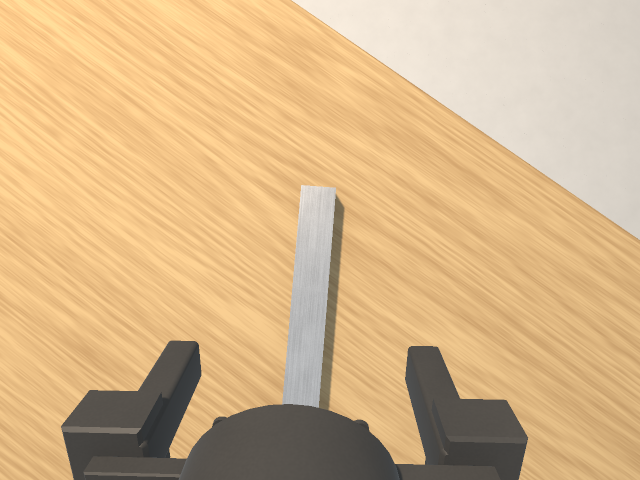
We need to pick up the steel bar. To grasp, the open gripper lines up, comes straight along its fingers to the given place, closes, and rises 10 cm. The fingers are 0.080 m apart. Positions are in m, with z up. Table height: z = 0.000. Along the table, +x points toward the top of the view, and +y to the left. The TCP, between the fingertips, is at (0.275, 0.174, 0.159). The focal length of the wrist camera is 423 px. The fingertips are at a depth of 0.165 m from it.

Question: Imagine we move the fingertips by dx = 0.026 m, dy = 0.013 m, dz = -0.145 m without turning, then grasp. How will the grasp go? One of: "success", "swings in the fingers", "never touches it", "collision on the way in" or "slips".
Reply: success

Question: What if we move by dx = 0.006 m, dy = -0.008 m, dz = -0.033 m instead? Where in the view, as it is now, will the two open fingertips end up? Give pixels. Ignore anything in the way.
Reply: (238, 332) and (408, 335)

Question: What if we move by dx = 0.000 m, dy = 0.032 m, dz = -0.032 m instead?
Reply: (153, 345) and (324, 349)
